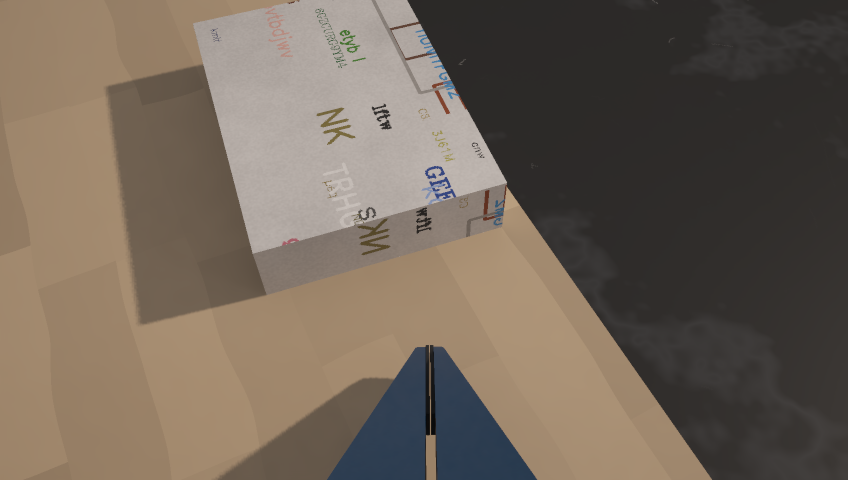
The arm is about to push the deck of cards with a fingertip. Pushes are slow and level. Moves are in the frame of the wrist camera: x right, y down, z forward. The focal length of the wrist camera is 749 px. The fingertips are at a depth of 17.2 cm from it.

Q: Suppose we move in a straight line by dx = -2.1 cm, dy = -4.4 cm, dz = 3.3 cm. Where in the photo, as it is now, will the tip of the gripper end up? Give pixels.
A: (351, 174)

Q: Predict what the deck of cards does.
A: It slides along with almost no turn.

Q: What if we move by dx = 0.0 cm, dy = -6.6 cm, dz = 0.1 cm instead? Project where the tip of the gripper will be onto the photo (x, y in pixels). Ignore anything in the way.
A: (429, 68)

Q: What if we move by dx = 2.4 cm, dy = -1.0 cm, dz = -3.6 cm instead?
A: (561, 327)
